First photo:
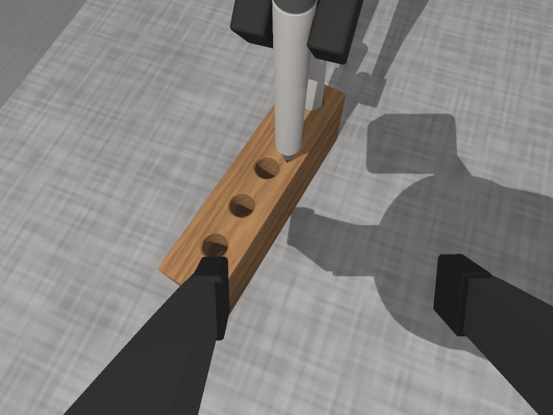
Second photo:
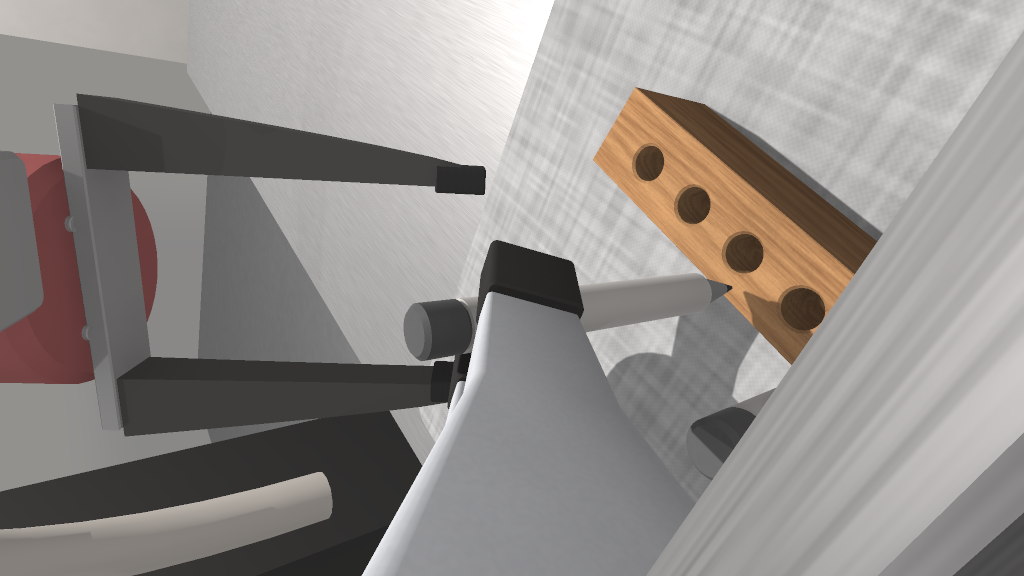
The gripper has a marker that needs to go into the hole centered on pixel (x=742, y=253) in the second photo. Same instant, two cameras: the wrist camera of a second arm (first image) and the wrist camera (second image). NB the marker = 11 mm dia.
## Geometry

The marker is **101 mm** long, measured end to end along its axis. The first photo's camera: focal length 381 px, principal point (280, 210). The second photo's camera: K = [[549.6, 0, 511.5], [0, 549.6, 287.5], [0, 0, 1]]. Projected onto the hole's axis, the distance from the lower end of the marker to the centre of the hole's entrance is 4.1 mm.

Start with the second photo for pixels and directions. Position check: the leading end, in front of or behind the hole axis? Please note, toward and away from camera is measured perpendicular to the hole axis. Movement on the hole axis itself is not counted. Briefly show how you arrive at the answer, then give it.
The second photo: leading end at (730, 287), hole at (742, 253)
The first photo: leading end at (287, 161), hole at (267, 167)
Let g be the gap along the axis, d the offset away from the second photo's camera, and s the offset downward in the second photo
s ≈ 9.5 mm
In the second photo it looks 3.7 mm out along the axis: 0.47 g + 0.88 d - 0.05 s = 3.7
In the first photo it looks 1.6 mm out along the axis: 0.49 g - 0.85 d + 0.19 s = 1.6
Solving: g = 4.1 mm, d = 2.6 mm
Answer: Behind
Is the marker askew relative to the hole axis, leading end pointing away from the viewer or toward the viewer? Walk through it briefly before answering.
Leading end at (730, 287)
50 mm back along its center line: (608, 305)
If it were straight, that would be at (620, 303)
The difference has a component of 12.6 px away from the viewer
At about 3.26 px/mm, that's 12.6 / 3.26 = 3.9 mm
Its back end leans asin(3.9 / 50) = 4° that way, so its leading end points toward the viewer
Answer: Toward
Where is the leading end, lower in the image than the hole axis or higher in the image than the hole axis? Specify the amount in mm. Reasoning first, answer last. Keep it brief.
Leading end at (730, 287), hole at (742, 253)
Gap along the axis ≈ 4.1 mm
Pushed straight in, it lands at (737, 286)
Its miss has a component of 32.0 px toward the bottom of the picture
Scale that way ≈ 3.38 px/mm
Offset = 32.0 / 3.38 = 9.5 mm
Answer: Lower, 9.5 mm
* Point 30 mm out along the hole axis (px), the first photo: (262, 131)
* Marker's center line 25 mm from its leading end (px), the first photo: (288, 134)
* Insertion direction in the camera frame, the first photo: [0.03, 0.38, 0.92]
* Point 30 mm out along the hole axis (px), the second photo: (684, 258)
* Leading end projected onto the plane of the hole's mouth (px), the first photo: (287, 165)
